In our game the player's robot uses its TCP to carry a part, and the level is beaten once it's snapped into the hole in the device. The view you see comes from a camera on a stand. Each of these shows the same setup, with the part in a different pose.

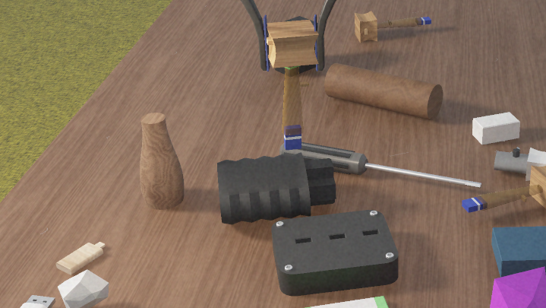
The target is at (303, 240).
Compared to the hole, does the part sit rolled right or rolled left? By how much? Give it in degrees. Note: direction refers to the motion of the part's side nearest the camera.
5° right

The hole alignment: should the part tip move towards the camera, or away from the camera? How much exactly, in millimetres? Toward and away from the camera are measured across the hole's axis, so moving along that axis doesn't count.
2.2 mm away

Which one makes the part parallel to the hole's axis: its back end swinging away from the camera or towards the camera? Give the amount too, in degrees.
0°

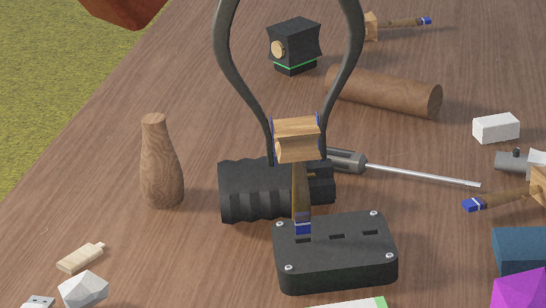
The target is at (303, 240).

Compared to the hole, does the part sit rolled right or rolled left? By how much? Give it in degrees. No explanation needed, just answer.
0°

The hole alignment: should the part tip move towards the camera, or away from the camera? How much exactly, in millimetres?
0.0 mm

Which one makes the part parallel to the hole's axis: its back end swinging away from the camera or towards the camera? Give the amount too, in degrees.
0°

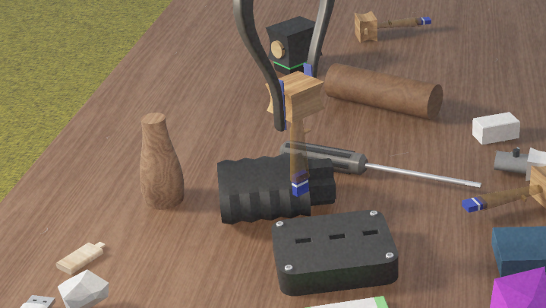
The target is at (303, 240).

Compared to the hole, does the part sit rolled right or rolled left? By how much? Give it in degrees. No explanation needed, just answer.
34° right

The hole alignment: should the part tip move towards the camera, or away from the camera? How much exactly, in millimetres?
6.6 mm towards

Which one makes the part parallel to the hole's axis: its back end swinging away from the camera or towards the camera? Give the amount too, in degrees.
0°

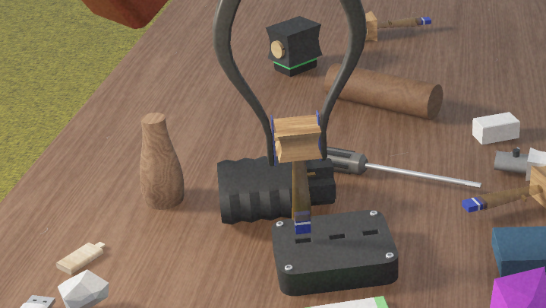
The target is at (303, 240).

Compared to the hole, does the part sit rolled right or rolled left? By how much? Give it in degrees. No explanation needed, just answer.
0°

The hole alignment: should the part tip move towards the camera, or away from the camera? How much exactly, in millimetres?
0.0 mm

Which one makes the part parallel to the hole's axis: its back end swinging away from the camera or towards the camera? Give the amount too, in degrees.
0°

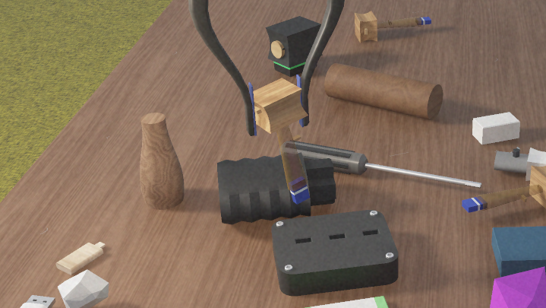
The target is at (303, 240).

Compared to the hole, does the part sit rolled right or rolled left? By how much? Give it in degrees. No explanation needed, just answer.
23° right

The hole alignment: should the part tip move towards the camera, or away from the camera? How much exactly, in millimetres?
2.3 mm away

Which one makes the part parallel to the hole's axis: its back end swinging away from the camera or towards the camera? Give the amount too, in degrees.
1° away

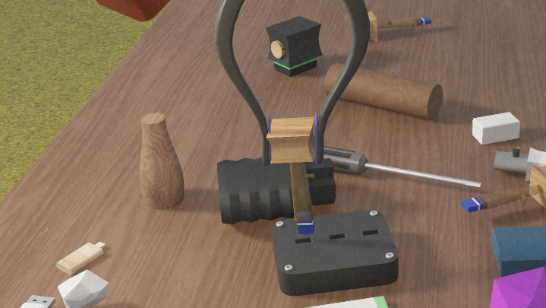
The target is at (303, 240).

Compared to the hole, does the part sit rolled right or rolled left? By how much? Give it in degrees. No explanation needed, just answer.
16° left

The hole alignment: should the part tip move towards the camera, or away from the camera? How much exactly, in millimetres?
0.3 mm towards

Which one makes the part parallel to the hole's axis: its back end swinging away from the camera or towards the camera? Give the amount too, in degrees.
0°

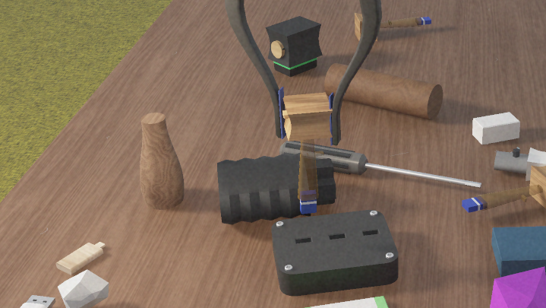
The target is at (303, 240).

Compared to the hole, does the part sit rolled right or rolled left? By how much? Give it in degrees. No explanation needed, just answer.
1° right

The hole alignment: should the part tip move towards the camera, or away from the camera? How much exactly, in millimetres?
2.0 mm away

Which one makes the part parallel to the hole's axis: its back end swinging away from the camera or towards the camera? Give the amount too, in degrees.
2° away

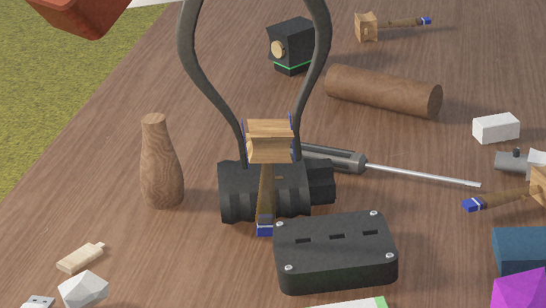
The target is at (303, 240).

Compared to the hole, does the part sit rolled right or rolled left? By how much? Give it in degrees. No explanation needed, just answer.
0°

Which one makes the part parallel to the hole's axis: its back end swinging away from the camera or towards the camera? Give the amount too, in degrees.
0°
